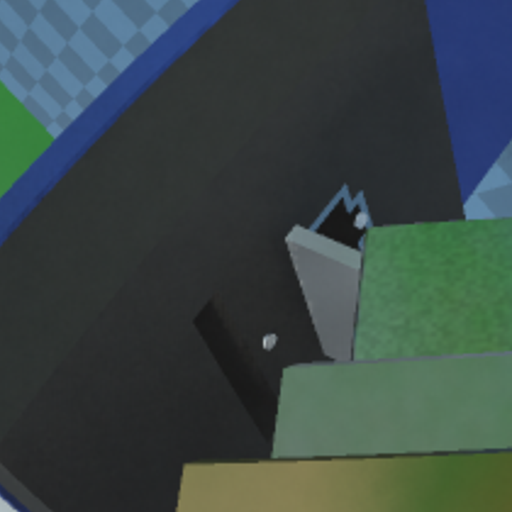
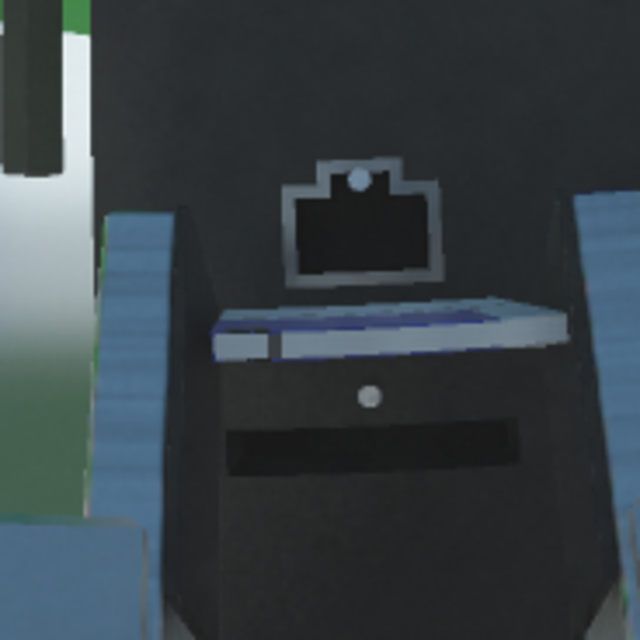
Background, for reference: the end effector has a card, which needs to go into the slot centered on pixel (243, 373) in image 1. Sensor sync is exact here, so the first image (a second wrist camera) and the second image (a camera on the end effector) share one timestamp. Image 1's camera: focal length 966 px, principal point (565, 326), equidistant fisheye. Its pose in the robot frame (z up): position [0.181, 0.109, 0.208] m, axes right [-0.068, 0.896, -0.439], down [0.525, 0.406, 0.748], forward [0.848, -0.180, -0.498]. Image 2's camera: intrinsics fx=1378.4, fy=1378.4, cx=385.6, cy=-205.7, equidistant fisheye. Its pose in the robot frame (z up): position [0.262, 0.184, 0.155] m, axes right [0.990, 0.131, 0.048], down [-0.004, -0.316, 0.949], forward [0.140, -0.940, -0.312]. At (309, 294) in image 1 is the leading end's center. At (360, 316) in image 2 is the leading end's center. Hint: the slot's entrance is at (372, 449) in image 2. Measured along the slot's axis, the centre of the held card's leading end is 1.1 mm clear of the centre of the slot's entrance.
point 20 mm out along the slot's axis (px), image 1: (388, 441)
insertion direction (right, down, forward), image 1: [-0.90, -0.34, 0.29]
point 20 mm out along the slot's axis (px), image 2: (371, 489)
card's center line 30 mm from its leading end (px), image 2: (390, 338)
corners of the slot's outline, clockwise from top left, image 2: (225, 430), (518, 417), (520, 464), (227, 476)
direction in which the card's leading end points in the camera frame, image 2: [-0.08, 0.32, 0.94]
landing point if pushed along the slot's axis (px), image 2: (361, 316)
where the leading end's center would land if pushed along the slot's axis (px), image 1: (302, 291)

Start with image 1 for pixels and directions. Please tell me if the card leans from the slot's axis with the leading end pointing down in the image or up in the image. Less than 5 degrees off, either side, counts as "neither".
neither

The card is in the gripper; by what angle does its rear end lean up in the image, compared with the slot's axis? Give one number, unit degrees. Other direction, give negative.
-2

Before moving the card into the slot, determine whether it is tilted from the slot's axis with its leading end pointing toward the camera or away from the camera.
toward

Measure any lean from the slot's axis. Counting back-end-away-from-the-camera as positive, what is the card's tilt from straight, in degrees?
4 degrees

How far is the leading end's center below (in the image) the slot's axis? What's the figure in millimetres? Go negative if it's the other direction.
-11.5

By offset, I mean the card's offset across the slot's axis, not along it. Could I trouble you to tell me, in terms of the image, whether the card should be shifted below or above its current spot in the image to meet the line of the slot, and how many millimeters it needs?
Below, 11.5 mm

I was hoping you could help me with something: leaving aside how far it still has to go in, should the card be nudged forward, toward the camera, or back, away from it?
forward

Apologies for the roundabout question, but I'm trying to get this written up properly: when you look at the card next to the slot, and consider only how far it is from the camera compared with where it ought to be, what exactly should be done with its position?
Move it closer to the camera

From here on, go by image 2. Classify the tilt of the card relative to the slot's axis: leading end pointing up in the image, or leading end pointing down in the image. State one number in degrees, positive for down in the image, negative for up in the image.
1

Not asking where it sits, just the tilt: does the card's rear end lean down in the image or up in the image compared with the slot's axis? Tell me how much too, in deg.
up, 1 degree
